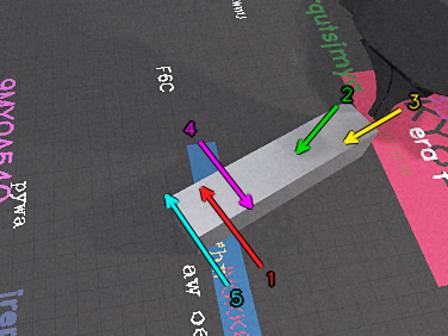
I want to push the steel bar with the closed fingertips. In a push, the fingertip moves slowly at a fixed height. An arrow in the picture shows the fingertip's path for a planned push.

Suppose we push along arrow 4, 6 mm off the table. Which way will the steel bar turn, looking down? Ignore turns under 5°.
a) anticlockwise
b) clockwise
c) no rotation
a
